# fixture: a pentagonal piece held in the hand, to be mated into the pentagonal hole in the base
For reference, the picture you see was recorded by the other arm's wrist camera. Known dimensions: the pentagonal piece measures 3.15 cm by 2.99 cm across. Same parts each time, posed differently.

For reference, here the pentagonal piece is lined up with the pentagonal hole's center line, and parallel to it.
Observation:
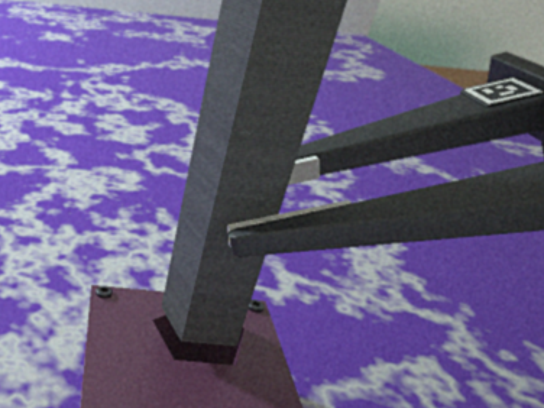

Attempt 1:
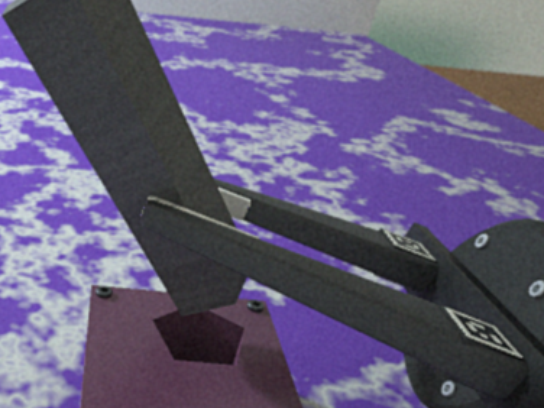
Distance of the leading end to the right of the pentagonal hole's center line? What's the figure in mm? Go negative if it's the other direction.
-1
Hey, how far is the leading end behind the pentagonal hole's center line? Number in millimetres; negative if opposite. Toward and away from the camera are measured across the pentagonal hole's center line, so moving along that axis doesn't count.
+3
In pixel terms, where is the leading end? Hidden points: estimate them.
[210, 284]

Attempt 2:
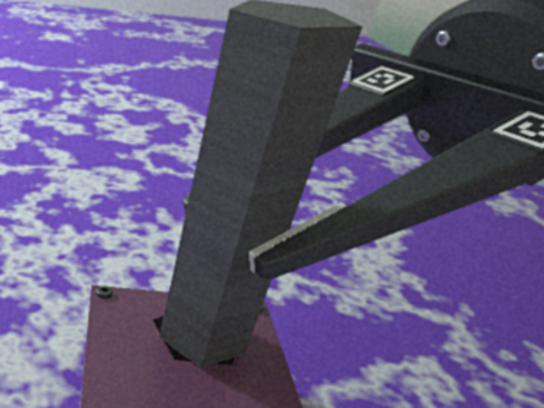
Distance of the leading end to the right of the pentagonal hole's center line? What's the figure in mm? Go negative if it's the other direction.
+1
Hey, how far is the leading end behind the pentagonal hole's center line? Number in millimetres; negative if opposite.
-3
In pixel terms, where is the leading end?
[202, 335]

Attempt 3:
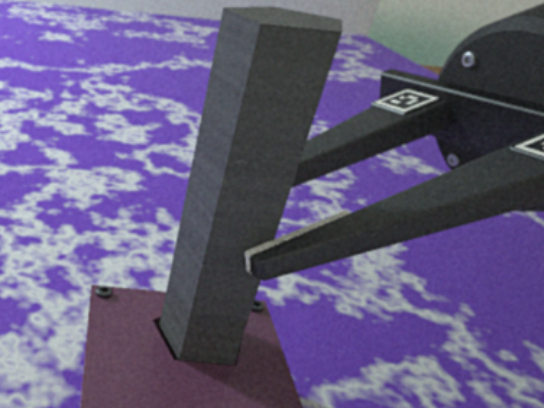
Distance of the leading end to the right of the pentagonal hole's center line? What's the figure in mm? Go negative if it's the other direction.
+1
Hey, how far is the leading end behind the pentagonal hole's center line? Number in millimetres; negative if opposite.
-2
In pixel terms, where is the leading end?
[201, 337]

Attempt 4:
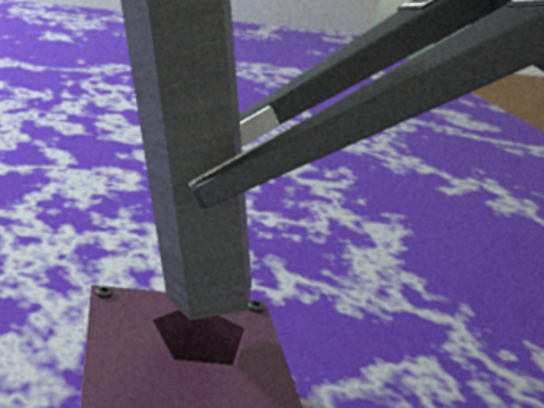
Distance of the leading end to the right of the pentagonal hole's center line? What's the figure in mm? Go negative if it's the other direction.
0
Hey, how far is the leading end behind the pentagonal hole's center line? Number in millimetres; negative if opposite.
0
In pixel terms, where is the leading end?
[211, 296]
